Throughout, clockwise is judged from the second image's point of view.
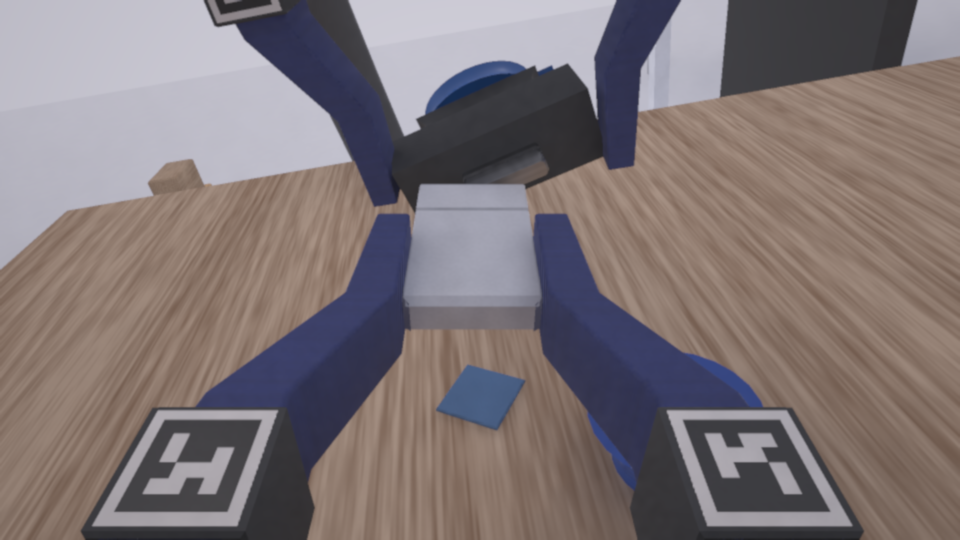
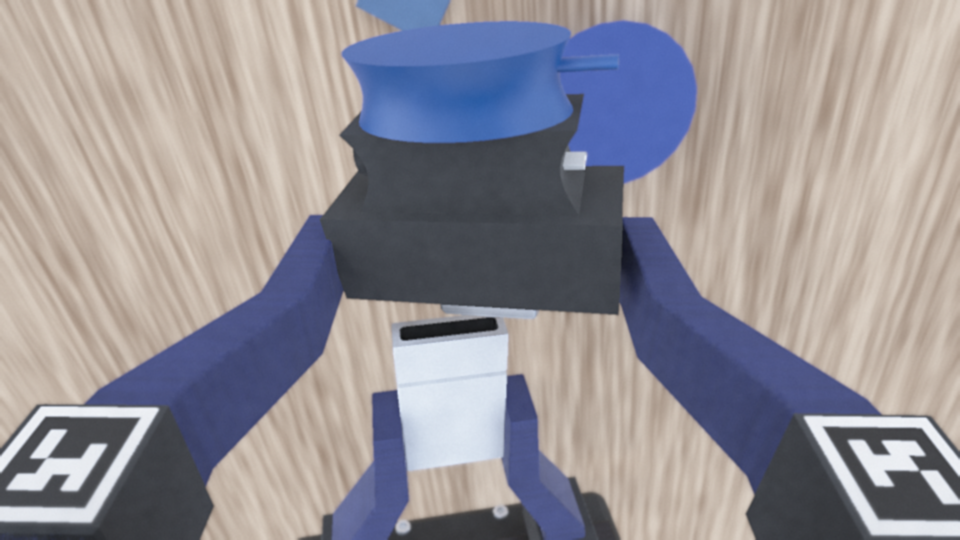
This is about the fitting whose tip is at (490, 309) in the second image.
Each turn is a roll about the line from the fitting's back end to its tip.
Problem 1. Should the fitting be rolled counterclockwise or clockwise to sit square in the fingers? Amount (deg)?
12° counterclockwise
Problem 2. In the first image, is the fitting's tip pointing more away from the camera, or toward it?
Toward
